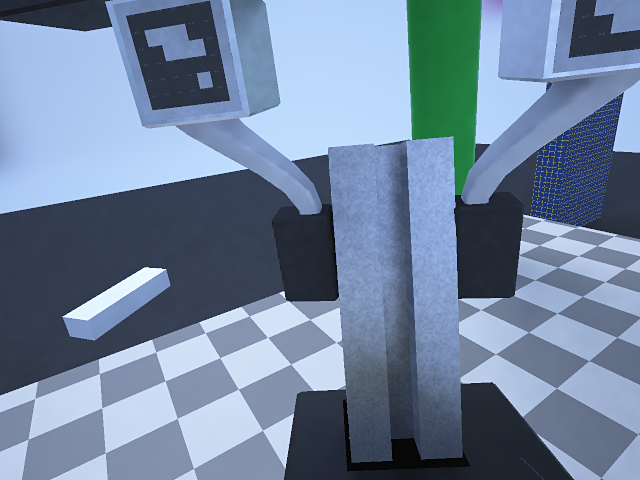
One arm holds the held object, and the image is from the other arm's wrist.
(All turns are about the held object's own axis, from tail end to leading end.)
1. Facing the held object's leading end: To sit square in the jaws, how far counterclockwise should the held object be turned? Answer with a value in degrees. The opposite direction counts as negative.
8
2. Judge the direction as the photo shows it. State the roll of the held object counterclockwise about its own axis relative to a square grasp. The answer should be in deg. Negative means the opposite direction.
8
